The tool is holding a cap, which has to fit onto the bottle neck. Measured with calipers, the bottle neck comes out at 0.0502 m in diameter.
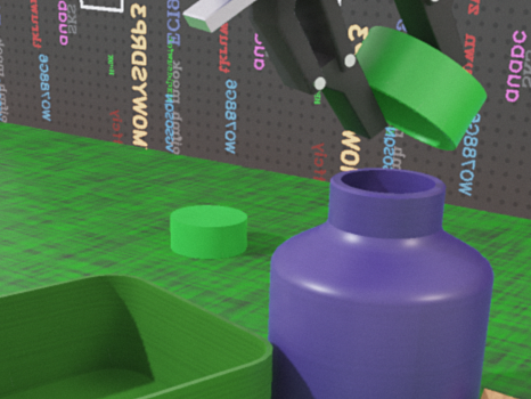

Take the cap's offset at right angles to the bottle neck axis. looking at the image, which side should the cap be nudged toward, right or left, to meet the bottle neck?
left
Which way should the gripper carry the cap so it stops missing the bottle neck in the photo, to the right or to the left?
It should carry it to the left.
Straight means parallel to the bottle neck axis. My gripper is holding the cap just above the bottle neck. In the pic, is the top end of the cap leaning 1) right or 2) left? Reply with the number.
1
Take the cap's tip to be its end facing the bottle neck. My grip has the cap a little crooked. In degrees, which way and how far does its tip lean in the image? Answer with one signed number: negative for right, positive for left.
27°
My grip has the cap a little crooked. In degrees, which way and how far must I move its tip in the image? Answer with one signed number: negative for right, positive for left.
-27°
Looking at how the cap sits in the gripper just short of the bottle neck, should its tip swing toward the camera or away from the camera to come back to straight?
Its tip should swing 22° away from the camera.
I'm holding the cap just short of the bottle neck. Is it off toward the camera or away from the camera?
It's off toward the camera.
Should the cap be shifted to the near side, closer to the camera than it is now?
No
